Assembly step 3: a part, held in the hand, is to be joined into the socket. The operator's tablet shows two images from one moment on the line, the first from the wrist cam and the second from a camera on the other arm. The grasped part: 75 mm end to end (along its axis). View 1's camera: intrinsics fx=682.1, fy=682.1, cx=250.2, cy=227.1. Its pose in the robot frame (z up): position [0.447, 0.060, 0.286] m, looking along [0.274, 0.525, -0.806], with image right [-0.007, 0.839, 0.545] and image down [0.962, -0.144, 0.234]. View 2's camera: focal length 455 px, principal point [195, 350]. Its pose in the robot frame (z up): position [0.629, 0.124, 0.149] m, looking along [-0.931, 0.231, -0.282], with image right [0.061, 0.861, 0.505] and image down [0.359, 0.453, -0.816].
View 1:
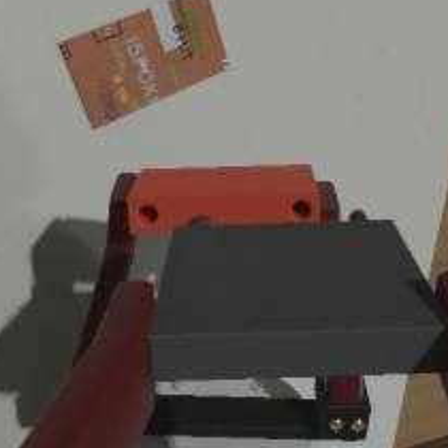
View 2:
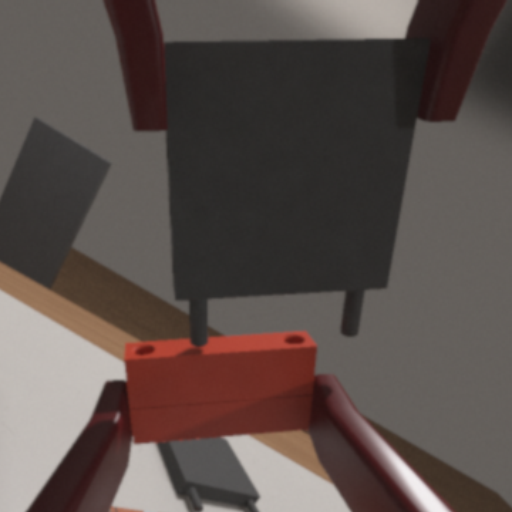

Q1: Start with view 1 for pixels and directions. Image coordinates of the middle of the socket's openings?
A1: [224, 213]
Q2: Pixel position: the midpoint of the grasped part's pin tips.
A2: [280, 219]
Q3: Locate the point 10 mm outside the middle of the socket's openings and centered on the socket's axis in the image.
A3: [223, 225]
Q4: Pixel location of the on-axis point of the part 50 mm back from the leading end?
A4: [291, 297]
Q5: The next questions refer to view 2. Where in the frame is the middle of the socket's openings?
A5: [219, 344]
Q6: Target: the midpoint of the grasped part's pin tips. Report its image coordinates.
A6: [275, 339]
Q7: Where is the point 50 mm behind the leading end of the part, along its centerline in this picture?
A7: [285, 160]
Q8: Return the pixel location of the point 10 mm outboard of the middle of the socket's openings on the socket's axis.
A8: [219, 314]
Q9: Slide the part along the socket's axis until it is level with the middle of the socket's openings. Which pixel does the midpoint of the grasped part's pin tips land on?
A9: [274, 343]
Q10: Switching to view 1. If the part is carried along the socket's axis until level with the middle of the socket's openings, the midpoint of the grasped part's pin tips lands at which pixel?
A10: [279, 217]
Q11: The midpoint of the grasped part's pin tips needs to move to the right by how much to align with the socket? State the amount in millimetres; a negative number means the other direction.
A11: -16.7
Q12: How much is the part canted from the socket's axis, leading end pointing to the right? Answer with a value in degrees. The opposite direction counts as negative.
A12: 0
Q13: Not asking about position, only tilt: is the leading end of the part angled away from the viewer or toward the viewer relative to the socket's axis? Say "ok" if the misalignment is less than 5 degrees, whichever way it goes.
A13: ok
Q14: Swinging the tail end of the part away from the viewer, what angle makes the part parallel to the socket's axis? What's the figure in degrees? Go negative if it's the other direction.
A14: 0
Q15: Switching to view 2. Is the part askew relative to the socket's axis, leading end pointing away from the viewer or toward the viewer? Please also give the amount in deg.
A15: 0 degrees
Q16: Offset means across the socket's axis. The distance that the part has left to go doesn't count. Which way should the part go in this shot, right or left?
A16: It should go left.
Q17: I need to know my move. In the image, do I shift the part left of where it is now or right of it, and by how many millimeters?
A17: Left of it, 16.7 mm
